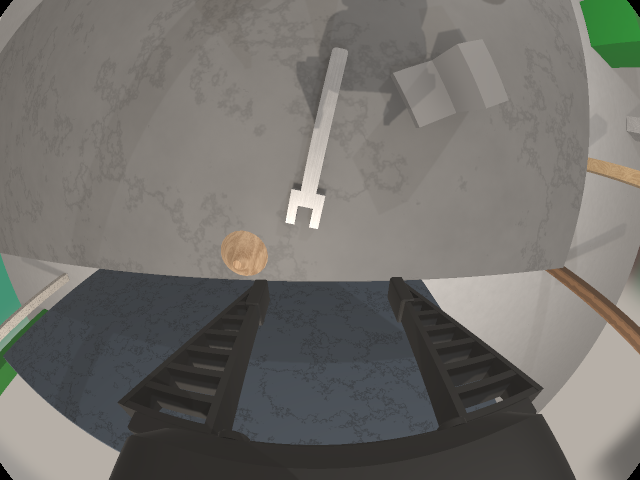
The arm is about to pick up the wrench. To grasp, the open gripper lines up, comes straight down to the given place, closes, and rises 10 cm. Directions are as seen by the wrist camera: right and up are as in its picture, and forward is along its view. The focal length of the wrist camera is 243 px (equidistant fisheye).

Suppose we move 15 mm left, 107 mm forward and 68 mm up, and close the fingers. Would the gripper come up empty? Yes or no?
Yes

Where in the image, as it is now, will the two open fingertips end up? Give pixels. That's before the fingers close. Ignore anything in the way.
(277, 187) and (336, 186)

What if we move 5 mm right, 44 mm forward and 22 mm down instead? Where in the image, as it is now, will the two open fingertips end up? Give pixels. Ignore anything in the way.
(293, 310) and (376, 308)

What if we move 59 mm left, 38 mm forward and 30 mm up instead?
(192, 226) and (270, 224)

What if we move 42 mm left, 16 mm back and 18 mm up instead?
(164, 247) and (284, 246)

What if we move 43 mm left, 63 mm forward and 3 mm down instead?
(229, 274) and (301, 274)
